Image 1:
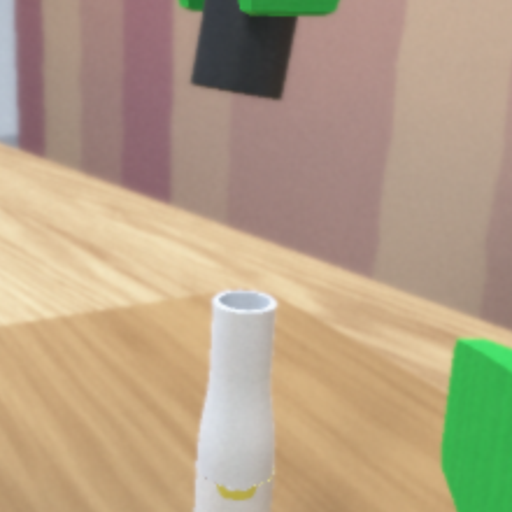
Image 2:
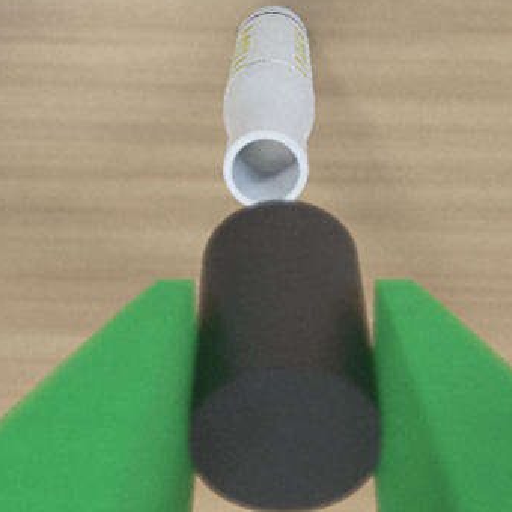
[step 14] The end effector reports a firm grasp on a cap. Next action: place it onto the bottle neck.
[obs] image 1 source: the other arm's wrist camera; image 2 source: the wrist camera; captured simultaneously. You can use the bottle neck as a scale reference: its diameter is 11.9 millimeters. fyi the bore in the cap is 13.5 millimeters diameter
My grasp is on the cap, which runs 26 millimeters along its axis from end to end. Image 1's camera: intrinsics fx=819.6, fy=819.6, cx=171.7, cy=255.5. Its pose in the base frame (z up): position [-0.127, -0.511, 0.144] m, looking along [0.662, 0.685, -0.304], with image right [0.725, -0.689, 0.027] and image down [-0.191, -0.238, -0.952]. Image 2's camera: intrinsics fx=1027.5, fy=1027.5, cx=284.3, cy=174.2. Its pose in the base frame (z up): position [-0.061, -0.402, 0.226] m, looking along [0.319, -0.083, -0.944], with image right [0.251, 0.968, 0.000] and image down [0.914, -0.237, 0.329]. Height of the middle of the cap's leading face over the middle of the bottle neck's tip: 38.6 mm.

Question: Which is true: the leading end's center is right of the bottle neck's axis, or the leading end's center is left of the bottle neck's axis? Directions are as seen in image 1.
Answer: left
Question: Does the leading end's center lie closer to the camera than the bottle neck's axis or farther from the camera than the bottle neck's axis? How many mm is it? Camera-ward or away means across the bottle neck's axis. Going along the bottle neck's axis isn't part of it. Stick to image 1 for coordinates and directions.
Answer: 0.2 mm farther
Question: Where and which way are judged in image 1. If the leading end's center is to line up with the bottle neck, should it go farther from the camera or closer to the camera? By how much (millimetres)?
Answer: 0.2 mm closer
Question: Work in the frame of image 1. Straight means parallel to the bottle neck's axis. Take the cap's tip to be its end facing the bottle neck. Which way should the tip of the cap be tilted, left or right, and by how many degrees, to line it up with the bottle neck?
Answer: Right, 8 degrees
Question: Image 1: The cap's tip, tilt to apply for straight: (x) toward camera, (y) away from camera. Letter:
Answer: y
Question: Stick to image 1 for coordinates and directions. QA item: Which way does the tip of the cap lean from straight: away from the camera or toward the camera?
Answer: The tip leans 7° toward the camera.
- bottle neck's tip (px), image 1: x=244, y=300
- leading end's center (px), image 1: x=235, y=92
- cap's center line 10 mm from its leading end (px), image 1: x=246, y=34
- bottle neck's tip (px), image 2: x=265, y=171
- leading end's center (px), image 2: x=280, y=264
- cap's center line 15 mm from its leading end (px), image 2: x=283, y=358
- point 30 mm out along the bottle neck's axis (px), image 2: x=260, y=257
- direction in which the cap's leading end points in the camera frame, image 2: [-0.02, -0.49, 0.87]
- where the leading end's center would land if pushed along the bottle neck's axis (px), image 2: x=281, y=151
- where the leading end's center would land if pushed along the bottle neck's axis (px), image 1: x=225, y=299
